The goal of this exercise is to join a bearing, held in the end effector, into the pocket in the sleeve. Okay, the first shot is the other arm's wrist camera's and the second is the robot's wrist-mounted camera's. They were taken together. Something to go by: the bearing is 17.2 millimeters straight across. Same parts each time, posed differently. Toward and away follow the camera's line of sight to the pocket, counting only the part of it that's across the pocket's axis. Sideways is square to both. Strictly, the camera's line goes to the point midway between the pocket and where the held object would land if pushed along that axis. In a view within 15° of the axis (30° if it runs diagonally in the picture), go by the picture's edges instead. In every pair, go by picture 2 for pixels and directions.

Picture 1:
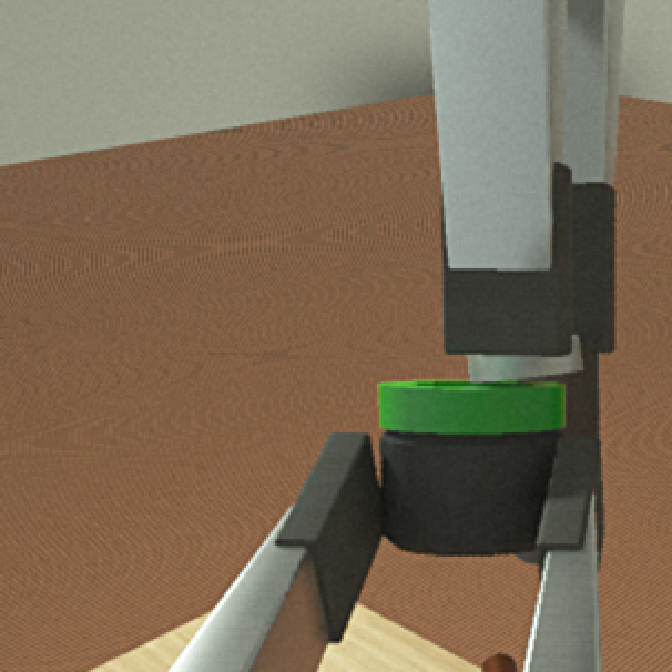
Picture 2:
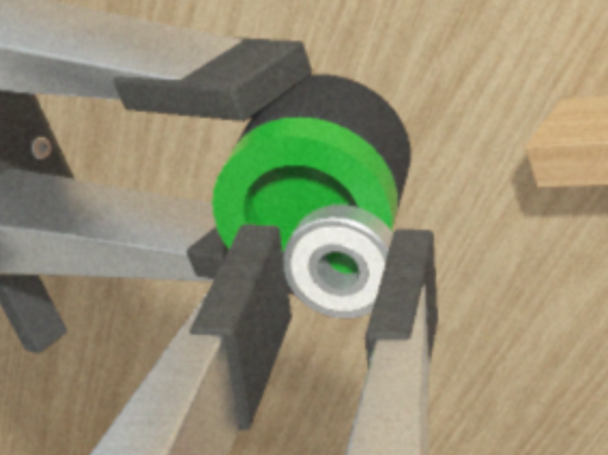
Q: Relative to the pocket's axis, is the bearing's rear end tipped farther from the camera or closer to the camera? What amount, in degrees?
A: 5° closer
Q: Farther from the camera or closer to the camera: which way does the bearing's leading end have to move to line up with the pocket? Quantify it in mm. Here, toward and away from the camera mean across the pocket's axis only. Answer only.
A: 3.3 mm closer
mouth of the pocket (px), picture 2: (302,216)
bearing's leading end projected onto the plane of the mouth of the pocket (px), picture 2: (347,251)
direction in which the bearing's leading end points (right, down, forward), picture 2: [0.05, -0.45, 0.89]

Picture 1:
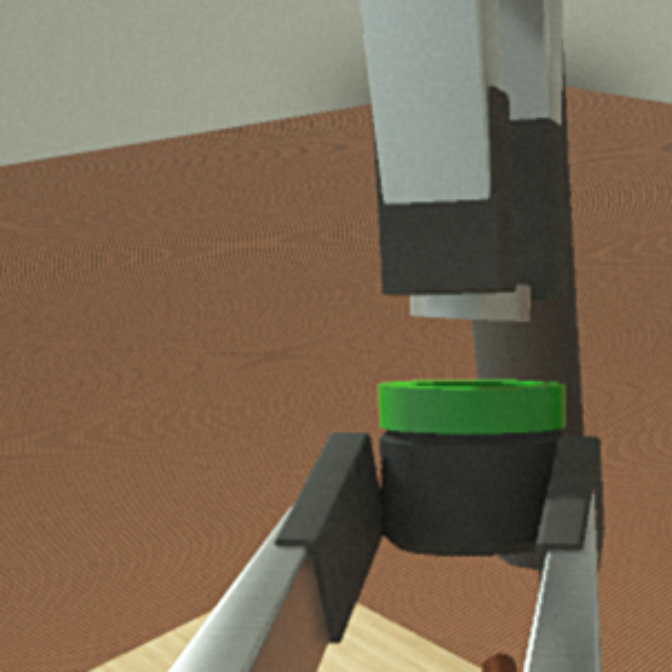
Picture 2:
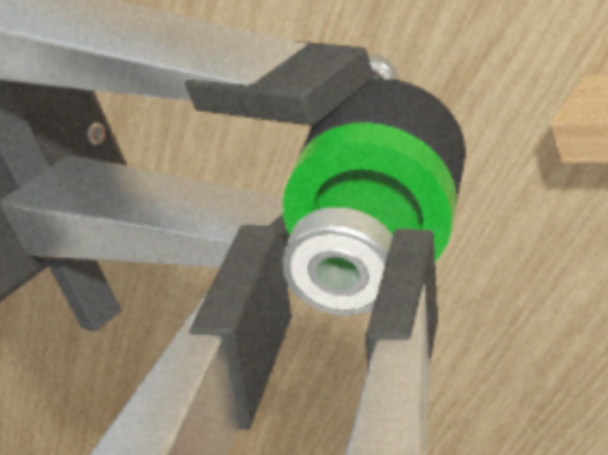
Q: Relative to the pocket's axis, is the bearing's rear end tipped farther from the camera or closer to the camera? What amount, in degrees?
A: 2° farther
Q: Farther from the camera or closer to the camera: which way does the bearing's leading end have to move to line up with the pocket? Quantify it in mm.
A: 1.0 mm closer
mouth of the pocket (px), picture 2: (367,216)
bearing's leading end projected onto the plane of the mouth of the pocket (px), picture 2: (355,218)
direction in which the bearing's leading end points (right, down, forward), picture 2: [0.03, -0.62, 0.79]

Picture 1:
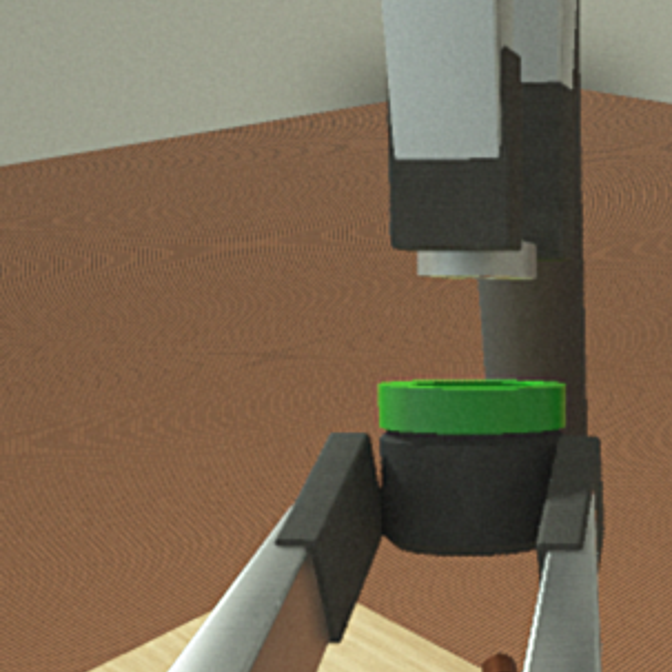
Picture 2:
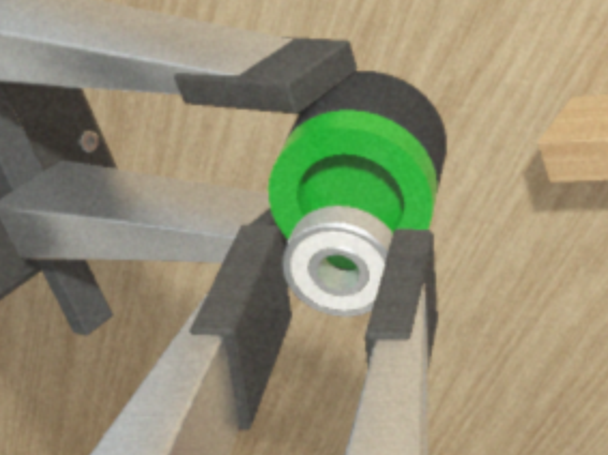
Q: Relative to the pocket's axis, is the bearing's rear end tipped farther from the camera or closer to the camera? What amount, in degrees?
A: 0°
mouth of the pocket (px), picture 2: (350,201)
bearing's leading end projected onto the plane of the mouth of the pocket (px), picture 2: (362,201)
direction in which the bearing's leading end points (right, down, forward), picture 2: [0.02, -0.56, 0.83]

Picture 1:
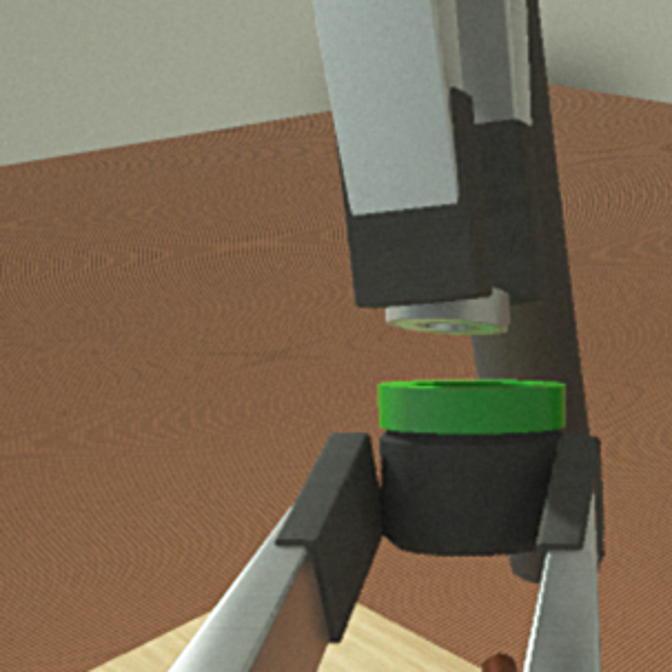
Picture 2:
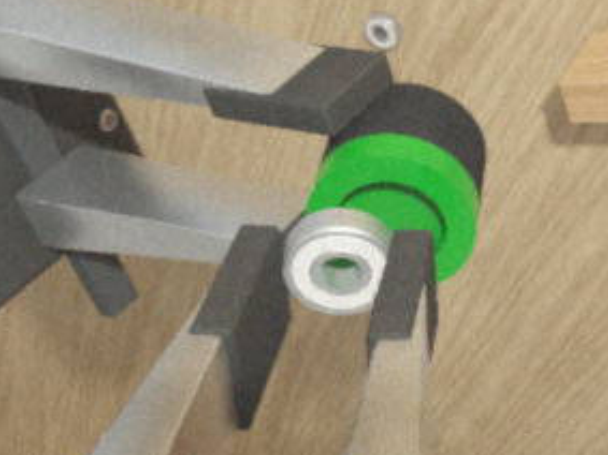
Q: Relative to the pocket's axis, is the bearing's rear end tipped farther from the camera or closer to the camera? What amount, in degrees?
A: 3° closer
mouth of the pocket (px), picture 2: (391,226)
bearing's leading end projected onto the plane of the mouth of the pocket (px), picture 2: (351,219)
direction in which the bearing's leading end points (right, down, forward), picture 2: [-0.12, -0.63, 0.77]
